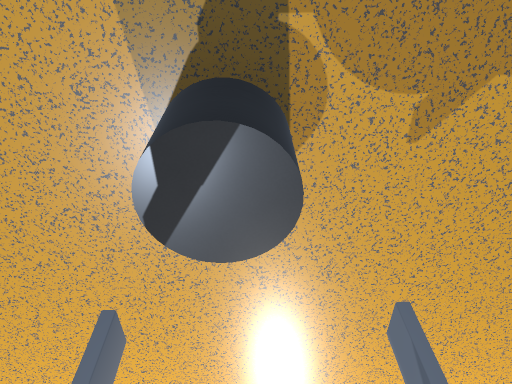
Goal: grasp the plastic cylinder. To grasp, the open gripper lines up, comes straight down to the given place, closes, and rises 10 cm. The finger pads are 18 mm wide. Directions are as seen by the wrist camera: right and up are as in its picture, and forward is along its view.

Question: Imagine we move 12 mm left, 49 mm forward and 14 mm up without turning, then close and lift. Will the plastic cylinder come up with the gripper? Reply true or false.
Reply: false
